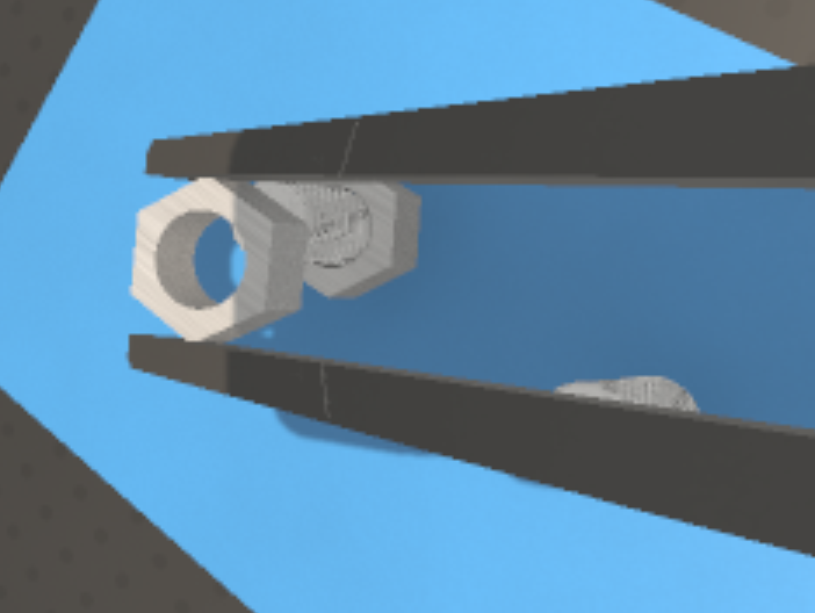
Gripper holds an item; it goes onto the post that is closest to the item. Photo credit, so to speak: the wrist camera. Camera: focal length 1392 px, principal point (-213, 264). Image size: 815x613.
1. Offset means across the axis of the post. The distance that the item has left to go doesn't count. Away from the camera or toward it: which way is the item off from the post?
toward
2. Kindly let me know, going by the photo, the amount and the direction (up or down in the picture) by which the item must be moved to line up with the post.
Up, 5.1 mm
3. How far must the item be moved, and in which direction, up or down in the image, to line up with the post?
5.1 mm up
